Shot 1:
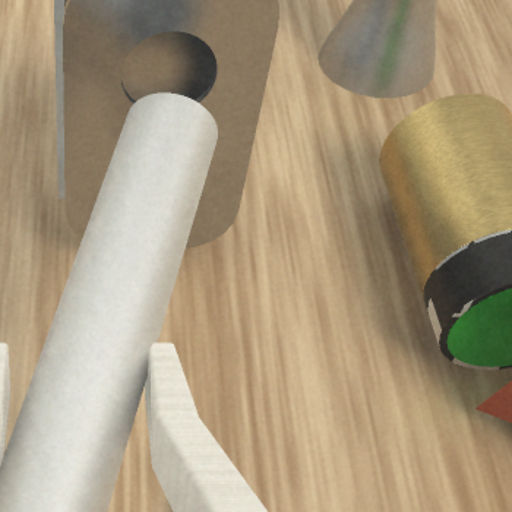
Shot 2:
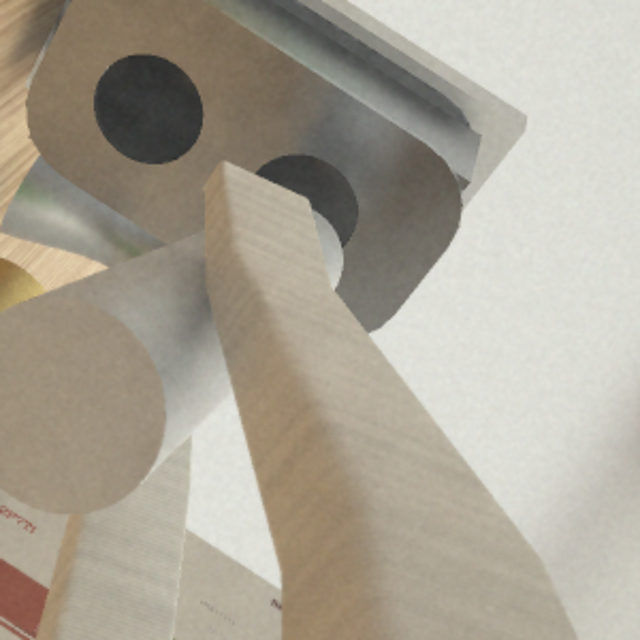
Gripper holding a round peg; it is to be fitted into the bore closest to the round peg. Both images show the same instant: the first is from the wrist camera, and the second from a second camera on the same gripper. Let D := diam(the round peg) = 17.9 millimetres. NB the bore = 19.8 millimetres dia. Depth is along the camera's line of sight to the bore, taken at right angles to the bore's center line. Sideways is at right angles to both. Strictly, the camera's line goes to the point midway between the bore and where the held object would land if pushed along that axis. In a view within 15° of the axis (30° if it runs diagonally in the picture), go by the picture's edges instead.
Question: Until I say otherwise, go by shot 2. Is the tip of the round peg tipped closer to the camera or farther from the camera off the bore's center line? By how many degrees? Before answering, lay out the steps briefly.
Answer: Tip at (286, 259)
50 mm back along its center line: (209, 309)
If it were straight, that would be at (197, 432)
The difference has a component of 102.0 px closer to the camera
At about 6.79 px/mm, that's 102.0 / 6.79 = 15.0 mm
Its rear end leans asin(15.0 / 50) = 17° that way, so its tip points farther from the camera
=> 17° farther
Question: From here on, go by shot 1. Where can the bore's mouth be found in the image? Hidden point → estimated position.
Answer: (168, 74)
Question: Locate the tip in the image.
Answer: (171, 128)
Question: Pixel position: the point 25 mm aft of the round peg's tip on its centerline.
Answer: (138, 230)
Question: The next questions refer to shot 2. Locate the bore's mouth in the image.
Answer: (300, 208)
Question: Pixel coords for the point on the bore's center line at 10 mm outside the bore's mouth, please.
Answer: (287, 232)
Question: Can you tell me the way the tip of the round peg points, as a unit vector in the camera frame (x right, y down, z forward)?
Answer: [0.28, -0.14, 0.95]
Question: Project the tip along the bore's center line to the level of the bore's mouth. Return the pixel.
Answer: (310, 211)
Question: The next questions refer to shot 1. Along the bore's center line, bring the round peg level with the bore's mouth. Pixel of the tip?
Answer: (166, 67)
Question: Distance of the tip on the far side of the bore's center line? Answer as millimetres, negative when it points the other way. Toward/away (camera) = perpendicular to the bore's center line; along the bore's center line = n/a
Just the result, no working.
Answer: -1.8
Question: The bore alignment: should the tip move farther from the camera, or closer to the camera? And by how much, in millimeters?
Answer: 1.8 mm farther
